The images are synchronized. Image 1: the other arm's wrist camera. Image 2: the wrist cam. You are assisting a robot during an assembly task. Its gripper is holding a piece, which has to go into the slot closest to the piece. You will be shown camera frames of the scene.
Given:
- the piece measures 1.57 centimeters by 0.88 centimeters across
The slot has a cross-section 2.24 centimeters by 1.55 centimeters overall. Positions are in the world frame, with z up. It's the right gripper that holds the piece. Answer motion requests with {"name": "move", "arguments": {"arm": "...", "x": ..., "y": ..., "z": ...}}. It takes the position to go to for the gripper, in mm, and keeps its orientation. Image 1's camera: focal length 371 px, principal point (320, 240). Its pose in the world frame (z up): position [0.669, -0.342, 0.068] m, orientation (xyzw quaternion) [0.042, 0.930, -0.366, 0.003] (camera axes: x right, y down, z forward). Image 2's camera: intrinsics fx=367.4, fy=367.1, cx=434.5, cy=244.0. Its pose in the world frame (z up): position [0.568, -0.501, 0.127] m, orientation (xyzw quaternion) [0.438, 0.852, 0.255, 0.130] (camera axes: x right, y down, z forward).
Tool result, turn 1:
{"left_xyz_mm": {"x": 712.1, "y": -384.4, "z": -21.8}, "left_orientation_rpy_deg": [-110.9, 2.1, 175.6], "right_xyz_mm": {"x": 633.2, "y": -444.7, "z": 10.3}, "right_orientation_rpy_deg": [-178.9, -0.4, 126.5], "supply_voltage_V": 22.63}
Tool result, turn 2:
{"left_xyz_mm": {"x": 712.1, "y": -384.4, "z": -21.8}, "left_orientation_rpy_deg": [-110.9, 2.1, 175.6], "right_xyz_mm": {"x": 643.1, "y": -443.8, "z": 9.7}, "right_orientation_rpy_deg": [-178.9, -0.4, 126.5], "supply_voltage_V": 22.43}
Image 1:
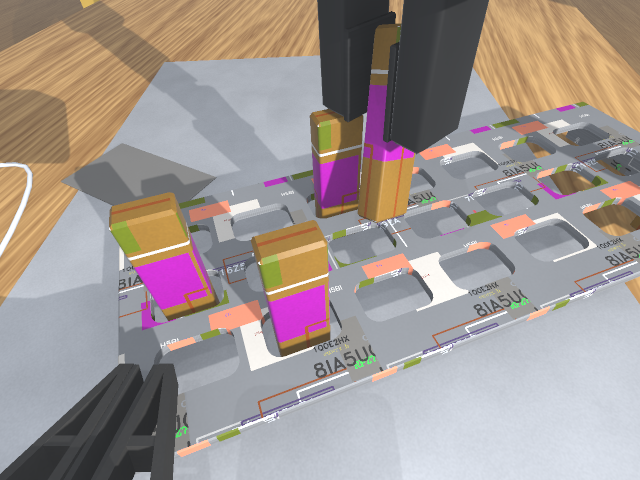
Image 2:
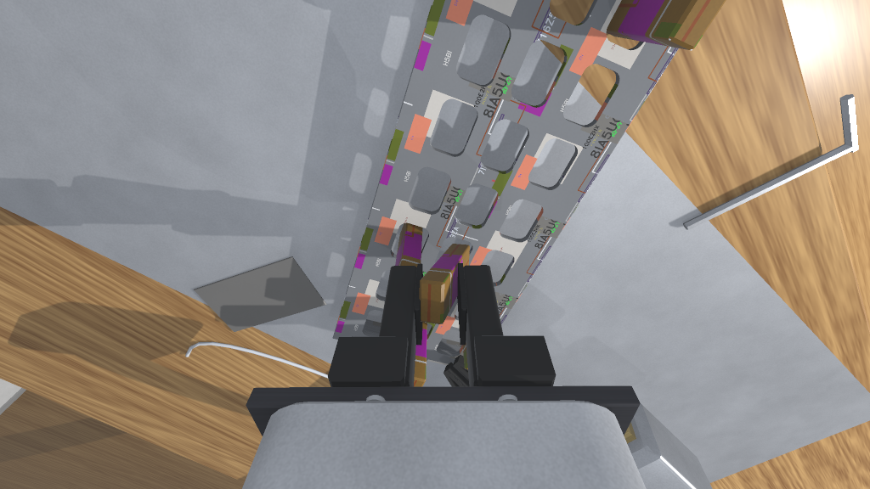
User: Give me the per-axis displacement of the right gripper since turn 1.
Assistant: {"x": 9.9, "y": 0.9, "z": -0.6}
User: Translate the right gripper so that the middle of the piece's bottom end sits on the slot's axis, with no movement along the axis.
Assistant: {"name": "move", "arguments": {"arm": "right", "x": 649.5, "y": -442.8, "z": 9.7}}
